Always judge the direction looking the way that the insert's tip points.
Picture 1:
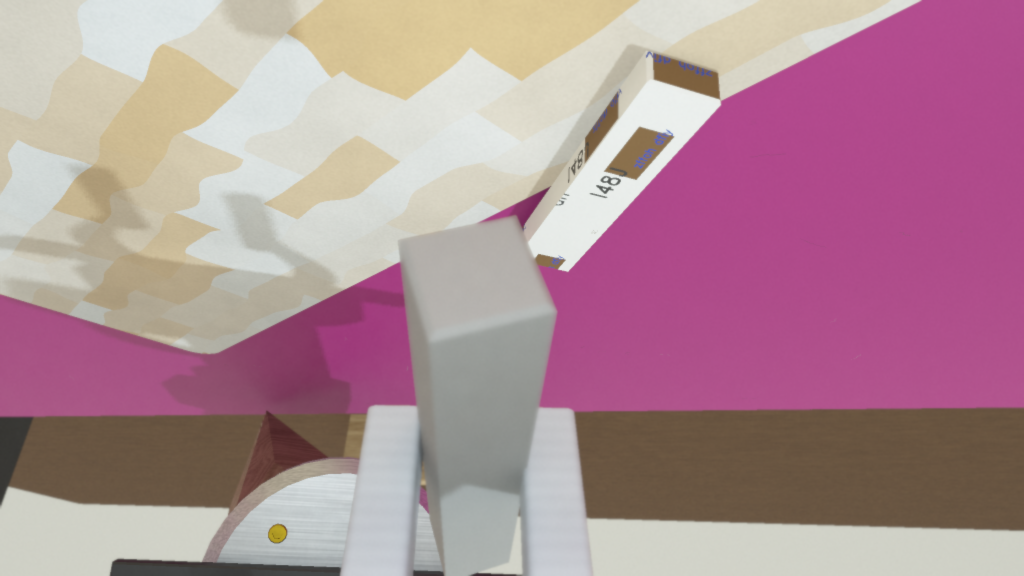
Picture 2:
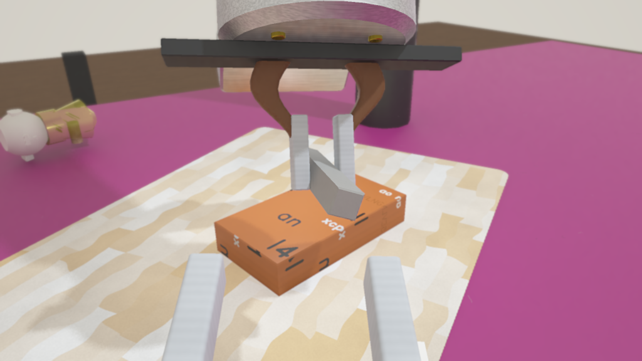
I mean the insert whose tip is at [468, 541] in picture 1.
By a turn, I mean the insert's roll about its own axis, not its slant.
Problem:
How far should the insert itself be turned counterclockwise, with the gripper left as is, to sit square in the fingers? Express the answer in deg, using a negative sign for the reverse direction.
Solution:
-17
